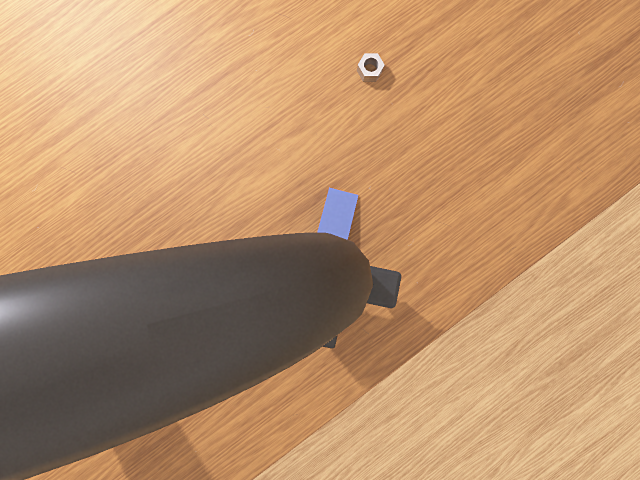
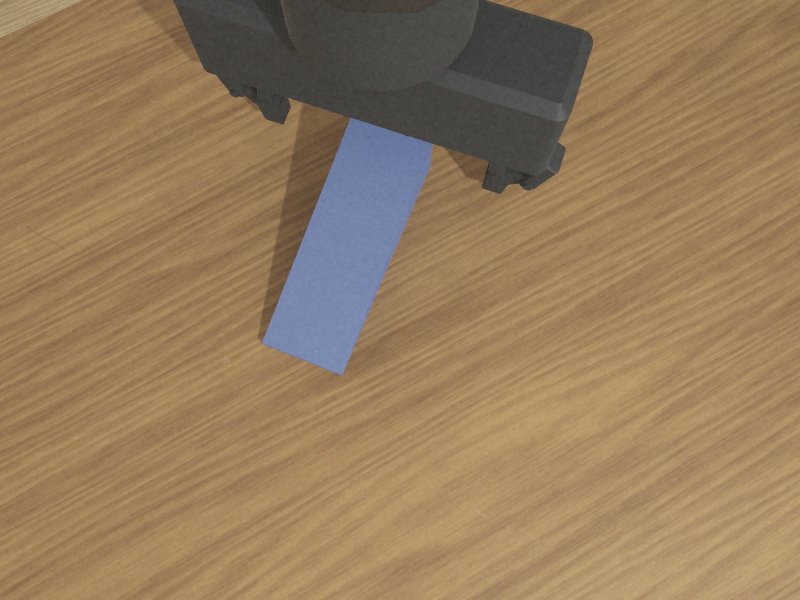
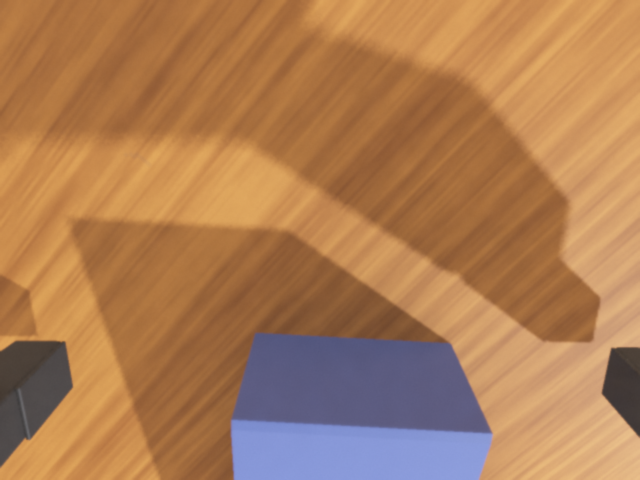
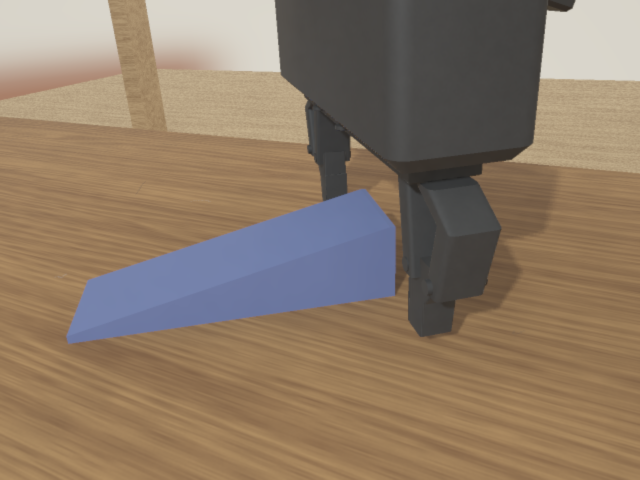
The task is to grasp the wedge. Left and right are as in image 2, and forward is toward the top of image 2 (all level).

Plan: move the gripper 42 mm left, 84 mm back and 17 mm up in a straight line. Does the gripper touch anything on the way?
No
